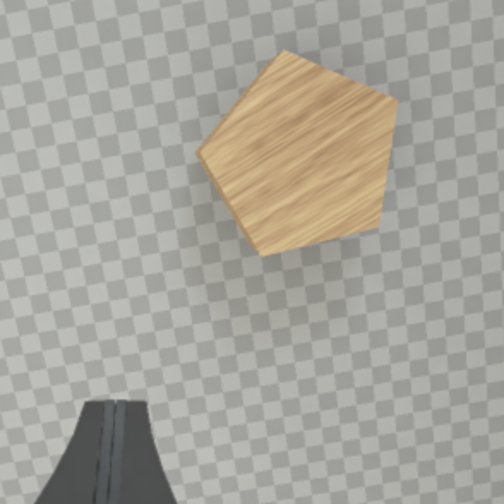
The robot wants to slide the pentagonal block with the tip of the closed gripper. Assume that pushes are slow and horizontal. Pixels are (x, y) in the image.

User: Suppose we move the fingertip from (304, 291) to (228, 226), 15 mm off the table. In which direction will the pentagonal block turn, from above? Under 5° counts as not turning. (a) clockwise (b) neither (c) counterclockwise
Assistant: a
